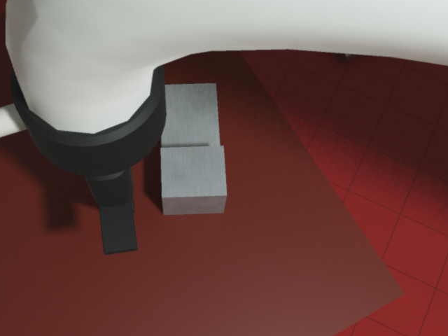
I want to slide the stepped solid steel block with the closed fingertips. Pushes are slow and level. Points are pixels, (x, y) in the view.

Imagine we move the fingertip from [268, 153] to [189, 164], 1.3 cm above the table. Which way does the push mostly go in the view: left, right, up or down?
left

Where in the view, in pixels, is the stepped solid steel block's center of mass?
[191, 163]

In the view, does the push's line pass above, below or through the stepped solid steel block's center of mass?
Through it

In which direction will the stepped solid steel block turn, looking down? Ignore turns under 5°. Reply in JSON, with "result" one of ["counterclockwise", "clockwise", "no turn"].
{"result": "no turn"}
